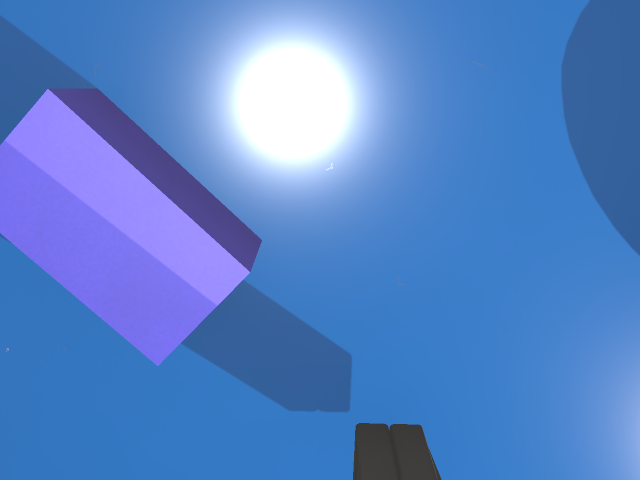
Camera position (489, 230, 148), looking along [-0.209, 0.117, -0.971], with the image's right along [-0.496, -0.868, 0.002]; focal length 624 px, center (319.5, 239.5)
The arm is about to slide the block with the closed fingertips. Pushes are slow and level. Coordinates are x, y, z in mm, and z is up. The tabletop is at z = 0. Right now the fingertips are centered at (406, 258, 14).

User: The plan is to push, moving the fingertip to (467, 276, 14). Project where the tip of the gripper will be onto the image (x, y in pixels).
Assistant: (190, 277)

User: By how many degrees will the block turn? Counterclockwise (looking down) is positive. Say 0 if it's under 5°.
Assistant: 0
